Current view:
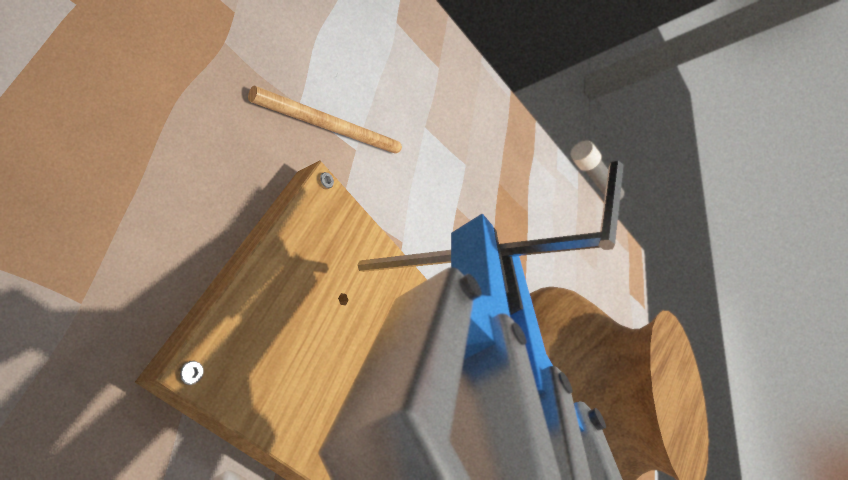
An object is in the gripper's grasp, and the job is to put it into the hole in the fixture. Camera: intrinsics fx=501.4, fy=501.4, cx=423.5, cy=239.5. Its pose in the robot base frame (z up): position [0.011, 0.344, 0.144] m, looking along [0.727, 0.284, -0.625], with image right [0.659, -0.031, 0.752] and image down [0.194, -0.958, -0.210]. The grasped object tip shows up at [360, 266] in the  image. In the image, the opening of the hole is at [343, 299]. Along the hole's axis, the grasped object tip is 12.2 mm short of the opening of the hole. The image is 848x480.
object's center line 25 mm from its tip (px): [425, 259]
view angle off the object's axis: 48.9°
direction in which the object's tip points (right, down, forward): [-0.83, 0.11, 0.55]
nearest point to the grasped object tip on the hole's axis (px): [368, 294]
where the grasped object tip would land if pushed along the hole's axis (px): [336, 272]
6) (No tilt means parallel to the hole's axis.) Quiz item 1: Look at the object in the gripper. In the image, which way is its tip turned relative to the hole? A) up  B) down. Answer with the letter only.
A
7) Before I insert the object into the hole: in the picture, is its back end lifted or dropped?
Dropped
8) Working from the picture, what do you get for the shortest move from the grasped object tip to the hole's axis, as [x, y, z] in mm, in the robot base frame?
[3.2, -8.7, 0.0]
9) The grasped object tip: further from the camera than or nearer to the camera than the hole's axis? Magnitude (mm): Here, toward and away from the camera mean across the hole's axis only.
0 mm
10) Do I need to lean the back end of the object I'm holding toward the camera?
Yes.
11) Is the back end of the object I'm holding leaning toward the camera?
No.
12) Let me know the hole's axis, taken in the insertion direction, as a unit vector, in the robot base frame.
[0.00, 0.00, -1.00]
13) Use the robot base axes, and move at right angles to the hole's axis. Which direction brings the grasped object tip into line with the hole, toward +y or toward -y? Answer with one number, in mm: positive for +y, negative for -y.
-9
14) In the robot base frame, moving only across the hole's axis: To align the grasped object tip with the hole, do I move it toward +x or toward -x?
+x
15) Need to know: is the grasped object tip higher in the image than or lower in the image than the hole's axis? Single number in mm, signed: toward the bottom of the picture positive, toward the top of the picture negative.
-9
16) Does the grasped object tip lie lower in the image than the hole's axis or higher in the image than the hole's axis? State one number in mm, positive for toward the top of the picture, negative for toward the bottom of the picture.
9
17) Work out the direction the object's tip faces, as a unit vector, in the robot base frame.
[-0.12, 0.07, -0.99]
